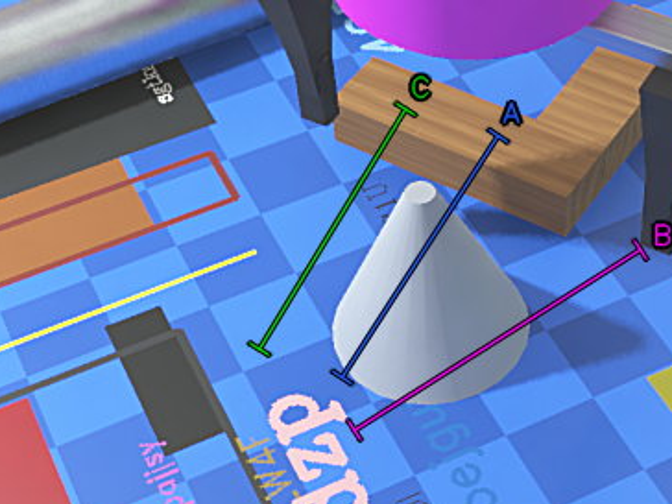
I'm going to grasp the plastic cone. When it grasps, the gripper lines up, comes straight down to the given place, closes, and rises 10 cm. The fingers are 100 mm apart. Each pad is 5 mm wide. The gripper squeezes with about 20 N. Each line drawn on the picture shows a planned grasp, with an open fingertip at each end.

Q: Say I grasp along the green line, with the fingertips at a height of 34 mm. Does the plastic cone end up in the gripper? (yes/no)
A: no
